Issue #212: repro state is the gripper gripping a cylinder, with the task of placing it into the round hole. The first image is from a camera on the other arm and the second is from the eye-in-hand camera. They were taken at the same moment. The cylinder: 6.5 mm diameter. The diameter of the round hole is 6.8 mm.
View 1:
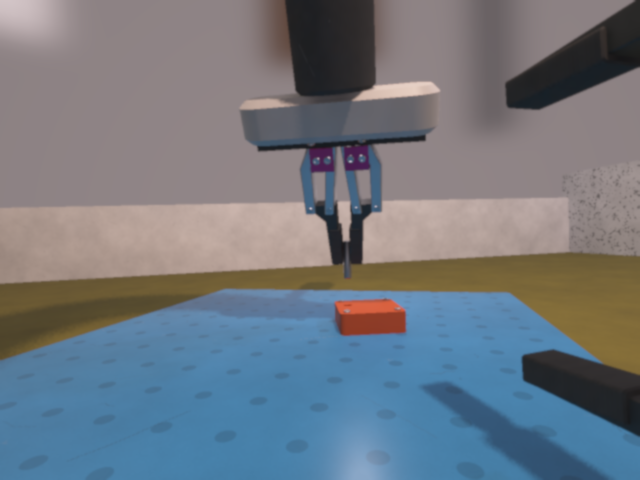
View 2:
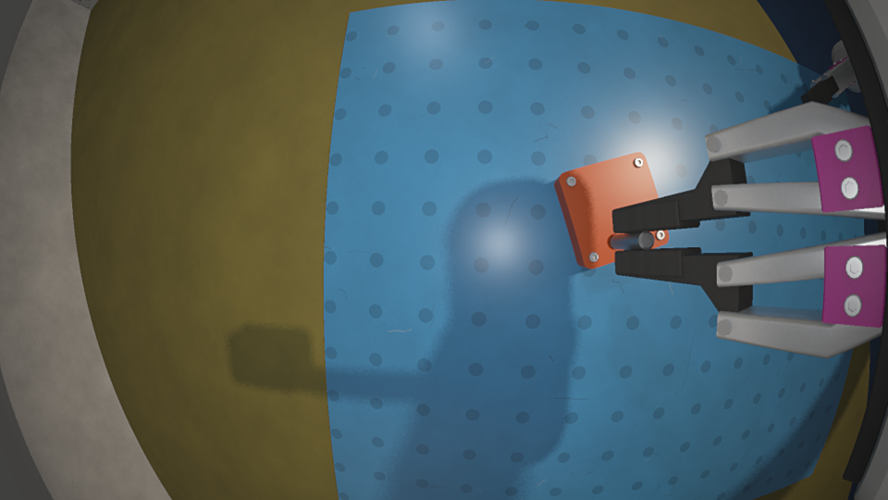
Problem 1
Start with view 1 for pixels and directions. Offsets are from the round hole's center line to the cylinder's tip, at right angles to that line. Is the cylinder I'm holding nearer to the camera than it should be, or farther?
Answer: It's farther than it should be.
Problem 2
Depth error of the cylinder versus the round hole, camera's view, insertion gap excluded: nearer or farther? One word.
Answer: farther
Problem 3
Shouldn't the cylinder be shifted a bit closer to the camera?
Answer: Yes
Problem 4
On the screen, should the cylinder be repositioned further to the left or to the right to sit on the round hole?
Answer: It should be repositioned further to the left.
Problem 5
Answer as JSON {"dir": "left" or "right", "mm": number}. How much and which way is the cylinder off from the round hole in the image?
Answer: {"dir": "right", "mm": 1}
